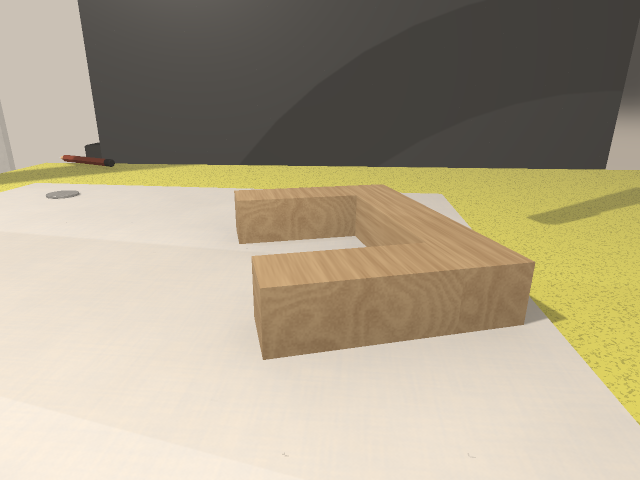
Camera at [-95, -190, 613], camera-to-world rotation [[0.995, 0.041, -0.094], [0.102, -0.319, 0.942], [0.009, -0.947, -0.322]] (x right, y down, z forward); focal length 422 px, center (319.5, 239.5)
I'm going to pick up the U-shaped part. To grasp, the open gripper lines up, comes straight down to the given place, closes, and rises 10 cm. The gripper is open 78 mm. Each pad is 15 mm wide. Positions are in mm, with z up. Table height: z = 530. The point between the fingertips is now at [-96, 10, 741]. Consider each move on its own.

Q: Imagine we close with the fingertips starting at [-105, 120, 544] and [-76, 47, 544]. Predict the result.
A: A finger hits the U-shaped part on the way in.

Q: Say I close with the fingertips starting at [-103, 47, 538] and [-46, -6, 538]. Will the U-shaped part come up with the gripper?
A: No.

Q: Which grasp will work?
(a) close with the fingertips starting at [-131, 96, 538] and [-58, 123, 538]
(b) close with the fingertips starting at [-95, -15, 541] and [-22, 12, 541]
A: (b)

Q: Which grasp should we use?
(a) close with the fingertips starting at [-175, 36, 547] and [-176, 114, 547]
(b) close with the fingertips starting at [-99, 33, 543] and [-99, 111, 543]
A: (b)

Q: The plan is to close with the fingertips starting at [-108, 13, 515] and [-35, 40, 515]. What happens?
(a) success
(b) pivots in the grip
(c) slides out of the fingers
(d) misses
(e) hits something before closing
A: e

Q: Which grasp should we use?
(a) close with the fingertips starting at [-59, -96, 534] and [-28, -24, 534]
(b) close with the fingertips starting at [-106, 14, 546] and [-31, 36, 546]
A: (b)
